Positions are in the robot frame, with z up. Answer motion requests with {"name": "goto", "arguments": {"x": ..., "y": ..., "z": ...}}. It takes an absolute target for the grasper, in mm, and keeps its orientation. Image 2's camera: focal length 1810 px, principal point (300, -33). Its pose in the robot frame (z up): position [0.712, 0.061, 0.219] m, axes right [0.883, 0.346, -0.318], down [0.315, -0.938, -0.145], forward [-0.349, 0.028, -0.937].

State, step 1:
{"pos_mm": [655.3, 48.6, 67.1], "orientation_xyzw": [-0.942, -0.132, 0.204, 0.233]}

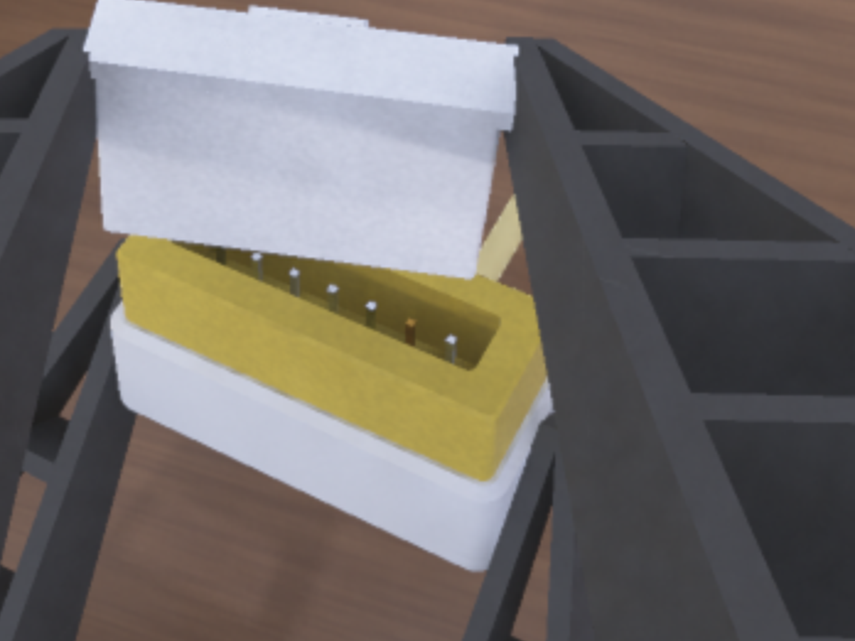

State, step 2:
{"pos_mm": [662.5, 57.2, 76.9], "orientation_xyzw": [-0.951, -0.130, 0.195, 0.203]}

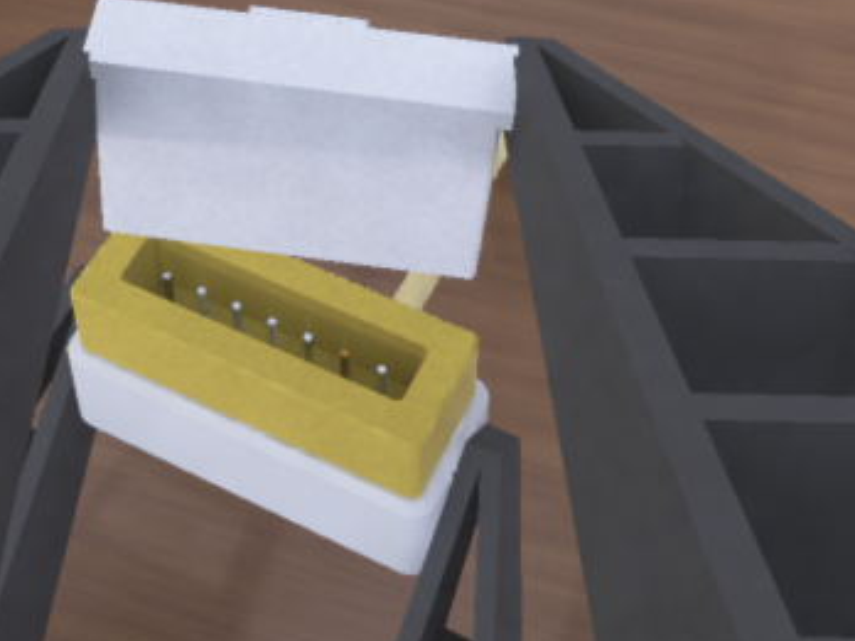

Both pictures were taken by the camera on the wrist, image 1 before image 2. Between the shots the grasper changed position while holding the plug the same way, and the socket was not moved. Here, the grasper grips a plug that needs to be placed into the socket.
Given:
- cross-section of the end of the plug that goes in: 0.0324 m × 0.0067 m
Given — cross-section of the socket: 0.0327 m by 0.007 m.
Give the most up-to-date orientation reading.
[-0.951, -0.130, 0.195, 0.203]
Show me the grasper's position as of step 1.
[655.3, 48.6, 67.1]
